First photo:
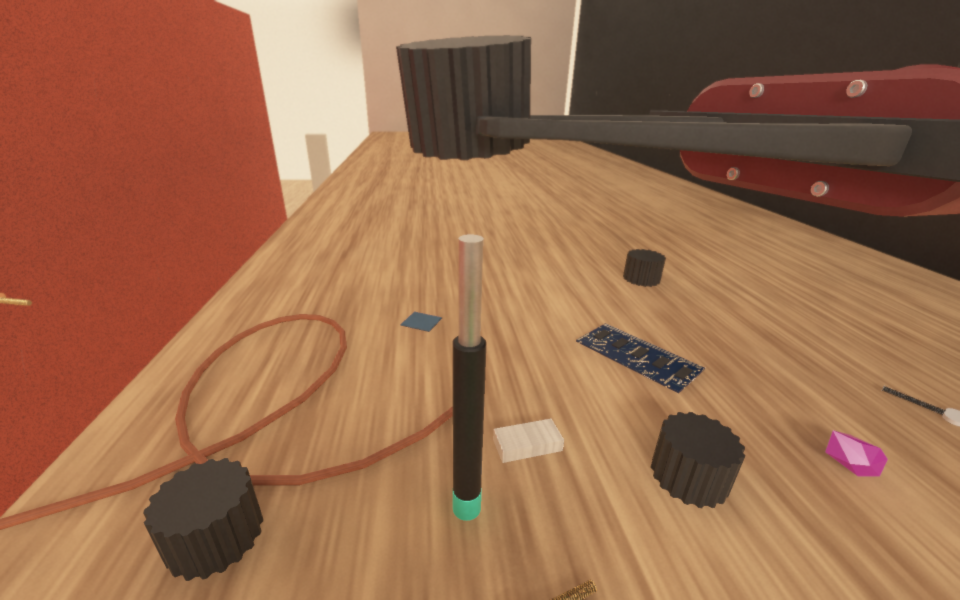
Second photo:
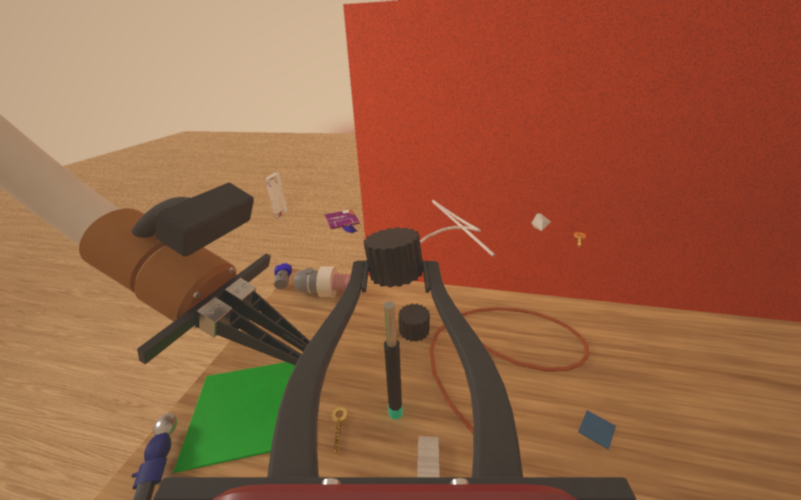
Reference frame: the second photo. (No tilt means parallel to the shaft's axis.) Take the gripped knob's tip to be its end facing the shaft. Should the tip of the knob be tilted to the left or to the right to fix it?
The tip should be tilted to the left.
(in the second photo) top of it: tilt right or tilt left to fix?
right
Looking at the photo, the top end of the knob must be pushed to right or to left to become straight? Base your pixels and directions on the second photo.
right
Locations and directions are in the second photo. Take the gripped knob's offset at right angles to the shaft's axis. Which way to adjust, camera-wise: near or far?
Far.
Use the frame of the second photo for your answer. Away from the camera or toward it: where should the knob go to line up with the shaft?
Away from it
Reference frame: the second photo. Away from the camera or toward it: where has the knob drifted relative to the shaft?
Toward it
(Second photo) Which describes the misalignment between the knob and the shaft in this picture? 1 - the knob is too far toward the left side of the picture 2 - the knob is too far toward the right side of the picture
2
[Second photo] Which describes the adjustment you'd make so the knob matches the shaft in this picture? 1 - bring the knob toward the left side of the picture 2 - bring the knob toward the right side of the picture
1
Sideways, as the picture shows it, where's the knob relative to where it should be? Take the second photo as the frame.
Too far right
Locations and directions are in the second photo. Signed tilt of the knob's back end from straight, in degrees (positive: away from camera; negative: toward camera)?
+7°
